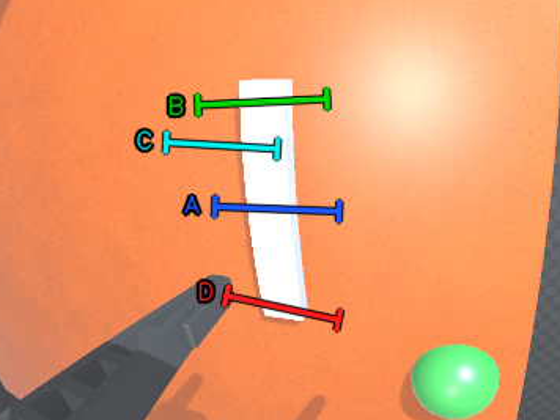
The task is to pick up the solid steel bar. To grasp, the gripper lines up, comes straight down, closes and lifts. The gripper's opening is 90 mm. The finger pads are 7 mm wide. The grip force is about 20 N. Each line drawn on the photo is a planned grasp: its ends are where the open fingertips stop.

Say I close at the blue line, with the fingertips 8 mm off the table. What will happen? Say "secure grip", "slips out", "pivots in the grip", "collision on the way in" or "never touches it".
secure grip
